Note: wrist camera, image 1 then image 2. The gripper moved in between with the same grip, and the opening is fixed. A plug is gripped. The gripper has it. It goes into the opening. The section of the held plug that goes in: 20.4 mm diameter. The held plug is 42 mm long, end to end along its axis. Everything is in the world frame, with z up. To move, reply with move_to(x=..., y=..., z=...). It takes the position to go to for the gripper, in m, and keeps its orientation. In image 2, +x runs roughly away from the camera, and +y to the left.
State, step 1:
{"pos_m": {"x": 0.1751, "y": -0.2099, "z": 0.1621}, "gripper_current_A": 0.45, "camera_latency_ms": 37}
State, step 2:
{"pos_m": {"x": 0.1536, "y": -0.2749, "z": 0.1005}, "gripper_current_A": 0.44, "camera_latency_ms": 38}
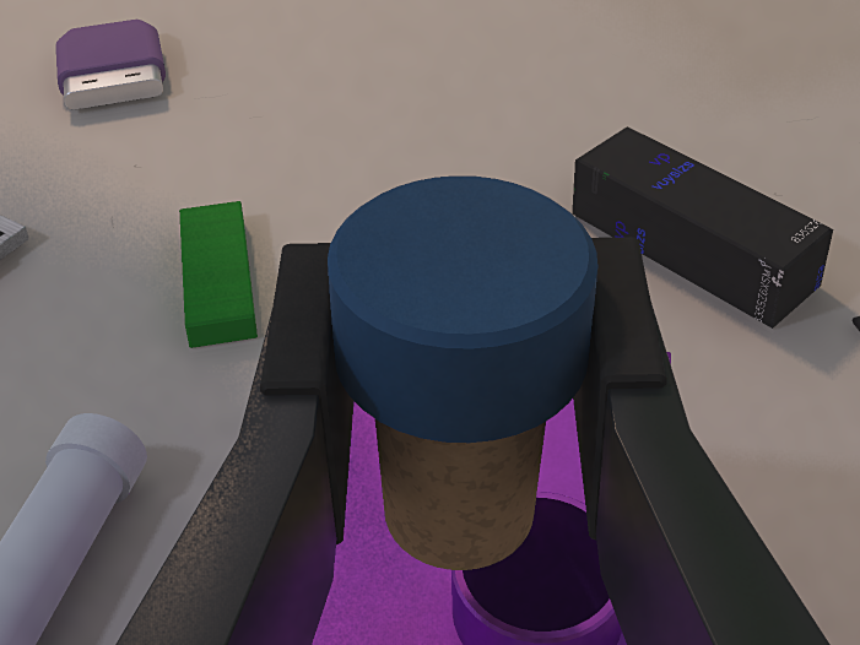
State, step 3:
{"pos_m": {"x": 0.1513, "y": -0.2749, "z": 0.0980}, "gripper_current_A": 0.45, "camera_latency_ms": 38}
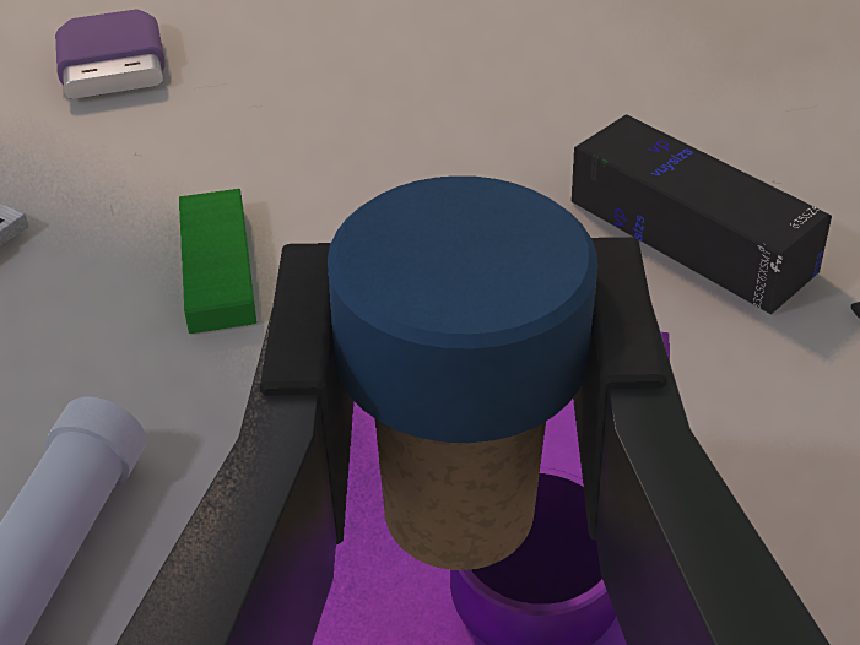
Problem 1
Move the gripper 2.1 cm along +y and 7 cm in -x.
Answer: move_to(x=0.0813, y=-0.2539, z=0.0980)
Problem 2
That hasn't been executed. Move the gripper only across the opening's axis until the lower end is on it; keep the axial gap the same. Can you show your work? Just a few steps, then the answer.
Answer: Now at {"x": 0.1513, "y": -0.2749, "z": 0.0980}
Move by {"x": 0.0023, "y": -0.0105, "z": 0.0000}
x: 0.1513 + 0.0023 = 0.1536
y: -0.2749 - 0.0105 = -0.2854
z: 0.0980 + 0.0000 = 0.0980
Answer: move_to(x=0.1536, y=-0.2854, z=0.0980)
